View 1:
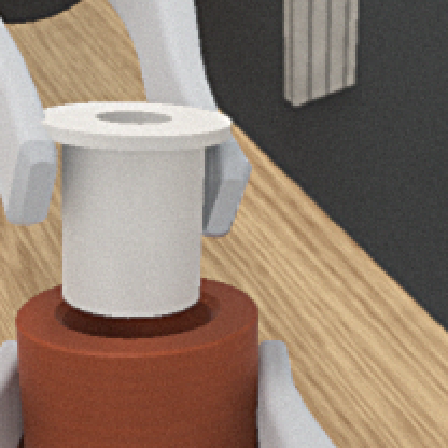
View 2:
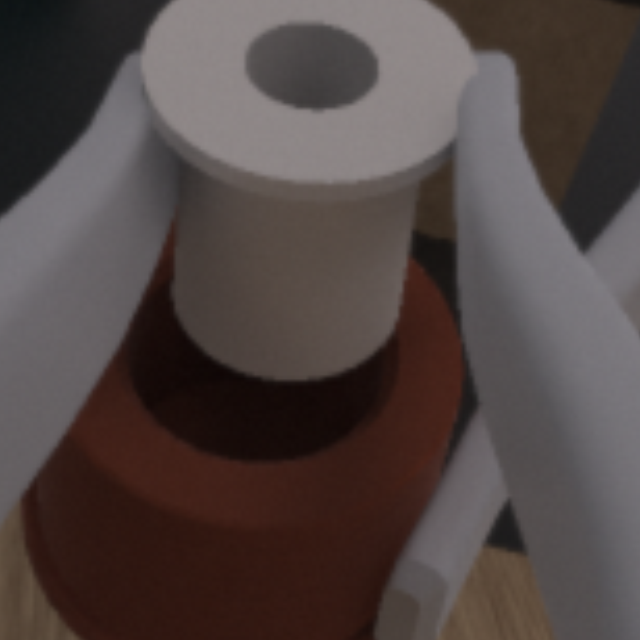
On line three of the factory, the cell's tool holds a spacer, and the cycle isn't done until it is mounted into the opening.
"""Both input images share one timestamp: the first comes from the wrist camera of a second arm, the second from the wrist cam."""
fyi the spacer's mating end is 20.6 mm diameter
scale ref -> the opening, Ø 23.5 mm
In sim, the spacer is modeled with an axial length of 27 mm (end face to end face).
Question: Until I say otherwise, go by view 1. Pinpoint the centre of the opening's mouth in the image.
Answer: (138, 308)

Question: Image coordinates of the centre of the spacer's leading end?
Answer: (131, 292)

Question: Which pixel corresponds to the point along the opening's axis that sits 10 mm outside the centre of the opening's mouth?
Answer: (136, 246)

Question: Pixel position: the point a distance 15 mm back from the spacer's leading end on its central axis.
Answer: (132, 196)

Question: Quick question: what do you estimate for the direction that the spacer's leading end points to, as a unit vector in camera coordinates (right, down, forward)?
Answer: [-0.04, 0.95, 0.31]

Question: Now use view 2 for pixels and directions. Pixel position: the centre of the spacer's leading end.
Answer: (287, 291)

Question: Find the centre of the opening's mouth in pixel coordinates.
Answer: (258, 344)

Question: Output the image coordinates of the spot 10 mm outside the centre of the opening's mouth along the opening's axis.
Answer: (270, 269)

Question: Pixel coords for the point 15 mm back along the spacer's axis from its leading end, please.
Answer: (300, 168)

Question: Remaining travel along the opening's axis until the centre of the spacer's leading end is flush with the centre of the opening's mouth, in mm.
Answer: 4 mm

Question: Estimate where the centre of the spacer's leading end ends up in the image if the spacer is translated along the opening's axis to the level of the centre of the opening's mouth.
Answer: (282, 319)

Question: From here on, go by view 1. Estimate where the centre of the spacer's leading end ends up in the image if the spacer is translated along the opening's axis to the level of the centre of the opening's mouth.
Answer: (132, 316)

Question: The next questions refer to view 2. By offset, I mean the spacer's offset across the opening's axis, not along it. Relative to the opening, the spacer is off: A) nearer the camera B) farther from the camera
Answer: B

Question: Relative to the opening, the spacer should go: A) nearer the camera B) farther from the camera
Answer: A

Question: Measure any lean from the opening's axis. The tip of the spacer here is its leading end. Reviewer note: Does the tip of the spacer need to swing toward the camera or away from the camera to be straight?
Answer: The tip needs to swing 2.1° away from the camera.

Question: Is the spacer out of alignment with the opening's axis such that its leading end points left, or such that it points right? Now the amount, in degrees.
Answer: 2.2° right

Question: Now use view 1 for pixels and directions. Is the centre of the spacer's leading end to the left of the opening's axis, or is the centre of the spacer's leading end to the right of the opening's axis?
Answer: left

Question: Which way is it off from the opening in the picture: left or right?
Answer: Left
